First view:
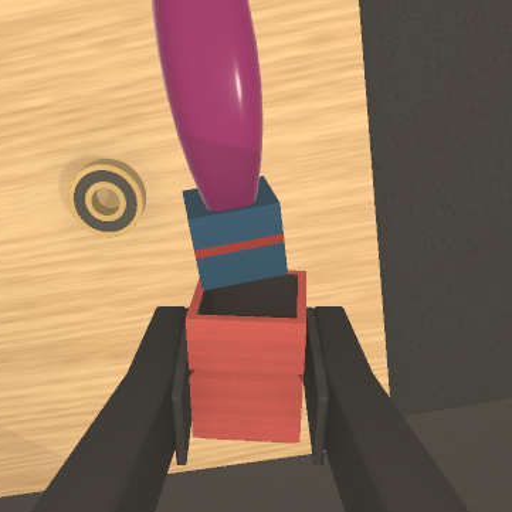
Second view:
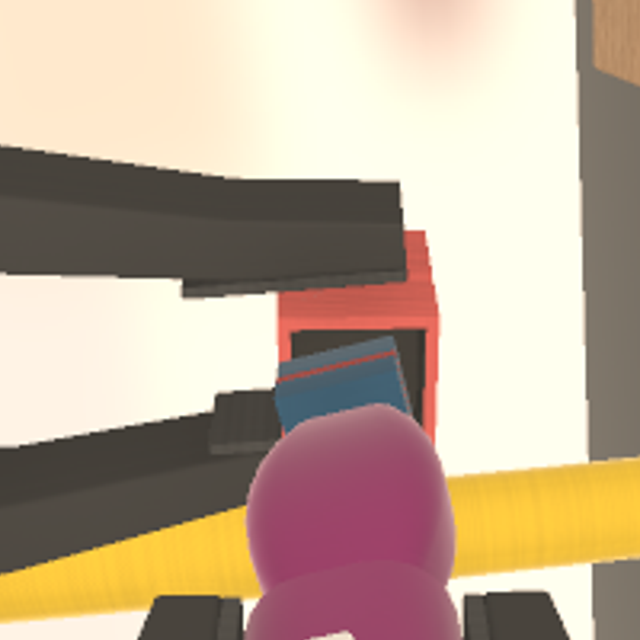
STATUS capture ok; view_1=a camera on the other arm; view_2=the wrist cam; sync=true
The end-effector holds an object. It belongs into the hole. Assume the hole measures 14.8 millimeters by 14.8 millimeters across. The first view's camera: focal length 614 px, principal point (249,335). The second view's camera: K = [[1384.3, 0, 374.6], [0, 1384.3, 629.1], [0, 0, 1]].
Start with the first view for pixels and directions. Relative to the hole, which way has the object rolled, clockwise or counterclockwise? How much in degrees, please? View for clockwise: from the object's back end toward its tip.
14° counterclockwise
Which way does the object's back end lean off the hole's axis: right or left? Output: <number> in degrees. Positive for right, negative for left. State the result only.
-8
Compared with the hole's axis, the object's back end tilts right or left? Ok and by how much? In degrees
8° left
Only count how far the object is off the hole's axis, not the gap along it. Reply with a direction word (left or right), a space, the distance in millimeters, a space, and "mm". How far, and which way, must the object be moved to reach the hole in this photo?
right 2 mm
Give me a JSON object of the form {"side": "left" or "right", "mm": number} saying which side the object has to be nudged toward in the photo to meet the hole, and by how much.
{"side": "right", "mm": 2}
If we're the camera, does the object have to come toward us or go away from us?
away from us
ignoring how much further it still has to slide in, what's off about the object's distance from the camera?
it's too close
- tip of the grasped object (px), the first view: (239,265)
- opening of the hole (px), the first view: (250,293)
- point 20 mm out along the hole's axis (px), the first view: (250,171)
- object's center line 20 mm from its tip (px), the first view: (218,136)
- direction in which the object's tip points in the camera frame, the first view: [0.13, 0.84, 0.53]
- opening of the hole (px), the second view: (358,389)
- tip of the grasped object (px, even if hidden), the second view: (350,400)
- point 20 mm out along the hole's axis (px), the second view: (365,484)
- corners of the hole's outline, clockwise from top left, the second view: (292,332), (424,330), (420,443), (296,445)
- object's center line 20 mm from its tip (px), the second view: (350,477)
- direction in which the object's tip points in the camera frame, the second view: [-0.02, -0.52, 0.85]
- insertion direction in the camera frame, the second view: [-0.04, -0.63, 0.77]
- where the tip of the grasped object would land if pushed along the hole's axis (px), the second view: (348,377)
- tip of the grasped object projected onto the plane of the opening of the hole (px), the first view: (239,295)
